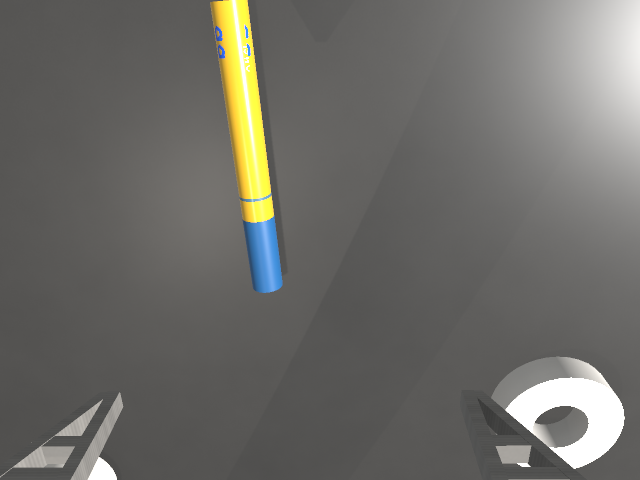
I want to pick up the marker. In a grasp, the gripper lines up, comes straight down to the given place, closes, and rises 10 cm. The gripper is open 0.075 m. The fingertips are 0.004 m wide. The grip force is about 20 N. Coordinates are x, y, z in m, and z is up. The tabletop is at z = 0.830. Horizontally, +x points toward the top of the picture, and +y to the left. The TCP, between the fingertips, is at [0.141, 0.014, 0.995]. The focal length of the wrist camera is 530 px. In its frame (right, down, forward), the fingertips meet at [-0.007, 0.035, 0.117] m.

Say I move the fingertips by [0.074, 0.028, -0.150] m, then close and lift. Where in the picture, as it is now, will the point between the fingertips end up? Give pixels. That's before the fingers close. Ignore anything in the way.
[244, 16]

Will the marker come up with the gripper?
No

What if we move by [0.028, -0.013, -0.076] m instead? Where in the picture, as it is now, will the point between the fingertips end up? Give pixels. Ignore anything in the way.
[343, 172]

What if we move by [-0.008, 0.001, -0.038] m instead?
[296, 331]
